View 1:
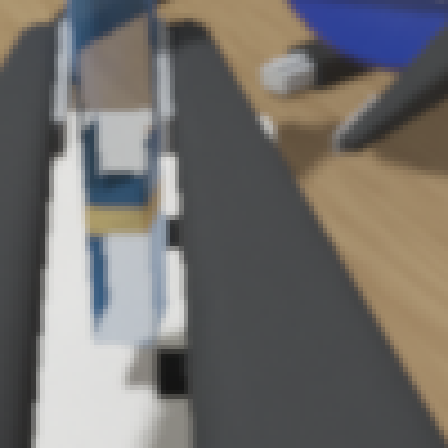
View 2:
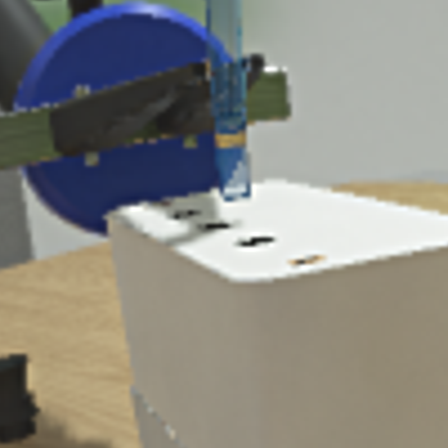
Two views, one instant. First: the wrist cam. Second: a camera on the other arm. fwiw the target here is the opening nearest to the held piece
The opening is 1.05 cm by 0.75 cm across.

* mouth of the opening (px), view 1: (189, 371)
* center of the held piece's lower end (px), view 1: (131, 325)
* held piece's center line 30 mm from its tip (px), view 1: (115, 57)
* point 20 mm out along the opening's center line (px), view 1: (187, 207)
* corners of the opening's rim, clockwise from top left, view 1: (153, 347), (221, 345), (226, 397), (155, 399)
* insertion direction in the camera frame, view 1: [0.03, 0.97, 0.26]
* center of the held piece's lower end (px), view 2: (235, 197)
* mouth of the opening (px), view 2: (214, 226)
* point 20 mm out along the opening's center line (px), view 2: (204, 143)
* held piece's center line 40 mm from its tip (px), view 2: (223, 30)
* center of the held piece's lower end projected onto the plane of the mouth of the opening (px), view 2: (238, 222)
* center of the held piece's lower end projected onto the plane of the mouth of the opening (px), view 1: (133, 373)

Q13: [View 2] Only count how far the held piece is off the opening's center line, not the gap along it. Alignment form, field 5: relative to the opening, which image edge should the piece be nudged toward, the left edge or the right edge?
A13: Left edge

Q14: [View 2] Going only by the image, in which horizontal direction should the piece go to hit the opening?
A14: Leftward

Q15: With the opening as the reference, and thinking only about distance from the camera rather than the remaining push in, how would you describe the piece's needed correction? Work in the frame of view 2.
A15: Closer to the camera

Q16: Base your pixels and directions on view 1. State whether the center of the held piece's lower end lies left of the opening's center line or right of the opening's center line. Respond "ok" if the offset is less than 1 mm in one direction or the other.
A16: left

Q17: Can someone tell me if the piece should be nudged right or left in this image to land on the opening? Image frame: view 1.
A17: It should be nudged right.
